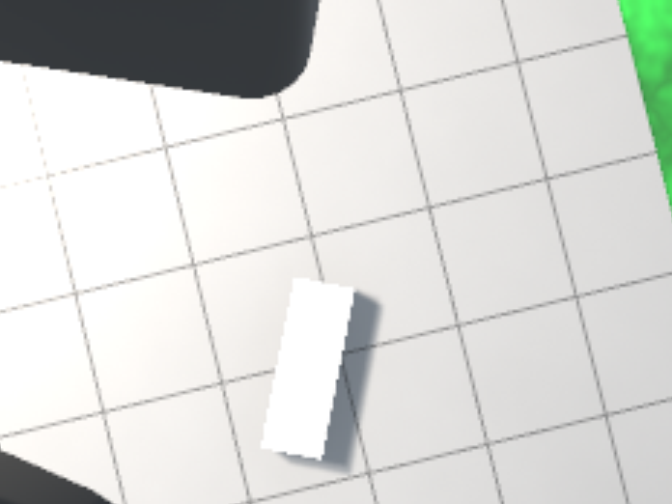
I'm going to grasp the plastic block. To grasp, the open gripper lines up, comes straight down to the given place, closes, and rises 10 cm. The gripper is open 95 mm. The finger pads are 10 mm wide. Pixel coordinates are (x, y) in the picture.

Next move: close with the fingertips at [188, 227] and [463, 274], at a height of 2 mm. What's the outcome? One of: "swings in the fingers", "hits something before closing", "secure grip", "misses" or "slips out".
misses
